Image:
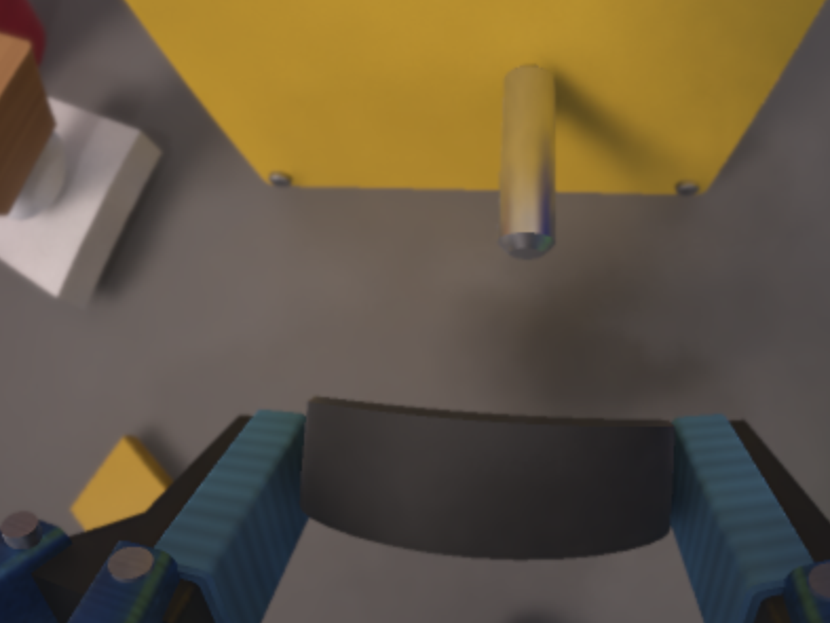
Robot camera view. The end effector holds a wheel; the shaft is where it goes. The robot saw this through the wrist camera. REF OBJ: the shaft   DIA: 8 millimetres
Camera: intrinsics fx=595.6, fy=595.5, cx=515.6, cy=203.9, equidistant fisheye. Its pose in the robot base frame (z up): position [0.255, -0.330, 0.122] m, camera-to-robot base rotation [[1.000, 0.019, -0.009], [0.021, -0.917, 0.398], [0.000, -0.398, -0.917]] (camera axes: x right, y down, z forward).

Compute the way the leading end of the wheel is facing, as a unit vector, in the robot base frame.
[0.04, 1.00, 0.05]
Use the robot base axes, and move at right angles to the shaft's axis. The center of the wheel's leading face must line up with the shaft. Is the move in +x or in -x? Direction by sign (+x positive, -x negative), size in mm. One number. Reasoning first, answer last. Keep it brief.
Move right ≈ 4.0 mm, along [1.00, 0.00, -0.02]
Move away from the camera ≈ -2.6 mm, along [-0.02, 0.00, -1.00]
x: 4.0 × 1.0 + -2.6 × -0.02 = 4.1 mm
So: +4.1
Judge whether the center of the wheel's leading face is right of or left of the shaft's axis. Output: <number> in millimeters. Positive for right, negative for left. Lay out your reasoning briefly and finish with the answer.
Leading end at (491, 414), shaft at (526, 253)
Gap along the axis ≈ 21.5 mm
Pushed straight on, it lands at (497, 258)
Its miss has a component of 29.0 px left
Scale that way ≈ 7.26 px/mm
Offset = 29.0 / 7.26 = 4.0 mm
So: -4.0
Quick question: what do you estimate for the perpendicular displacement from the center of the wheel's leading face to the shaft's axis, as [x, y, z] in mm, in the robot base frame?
[4.0, 0.0, 2.5]
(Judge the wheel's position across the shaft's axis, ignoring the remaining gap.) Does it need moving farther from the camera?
No.
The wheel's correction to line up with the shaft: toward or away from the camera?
Toward
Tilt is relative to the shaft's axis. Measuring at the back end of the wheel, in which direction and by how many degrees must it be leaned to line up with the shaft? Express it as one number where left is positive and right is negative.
-2°
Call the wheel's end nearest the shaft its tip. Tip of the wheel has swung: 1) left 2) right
2
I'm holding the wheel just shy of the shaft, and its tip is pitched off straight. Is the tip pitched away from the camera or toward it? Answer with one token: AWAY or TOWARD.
TOWARD
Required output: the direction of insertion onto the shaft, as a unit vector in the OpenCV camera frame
[0.03, -0.92, 0.40]
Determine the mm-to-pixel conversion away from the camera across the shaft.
2.4
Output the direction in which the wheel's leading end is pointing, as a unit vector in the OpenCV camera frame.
[0.06, -0.93, 0.35]
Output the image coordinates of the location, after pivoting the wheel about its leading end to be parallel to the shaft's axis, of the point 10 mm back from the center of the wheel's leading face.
(489, 489)
